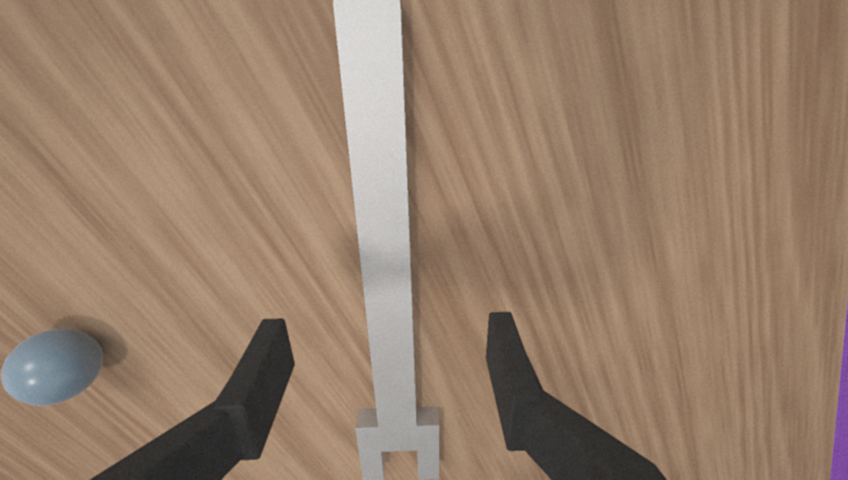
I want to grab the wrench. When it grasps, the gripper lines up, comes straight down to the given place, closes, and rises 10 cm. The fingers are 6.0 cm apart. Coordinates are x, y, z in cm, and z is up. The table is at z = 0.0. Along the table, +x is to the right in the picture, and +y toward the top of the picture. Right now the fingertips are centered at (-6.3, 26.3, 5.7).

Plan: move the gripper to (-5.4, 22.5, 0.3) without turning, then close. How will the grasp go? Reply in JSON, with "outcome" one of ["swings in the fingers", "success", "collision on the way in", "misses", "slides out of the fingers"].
{"outcome": "success"}

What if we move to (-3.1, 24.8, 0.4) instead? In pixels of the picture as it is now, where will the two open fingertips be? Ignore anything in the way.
(402, 284) and (535, 281)

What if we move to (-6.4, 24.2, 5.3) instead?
(302, 381) and (479, 375)

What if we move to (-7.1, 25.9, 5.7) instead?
(268, 350) and (462, 344)

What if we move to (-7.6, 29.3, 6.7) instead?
(206, 276) and (449, 269)
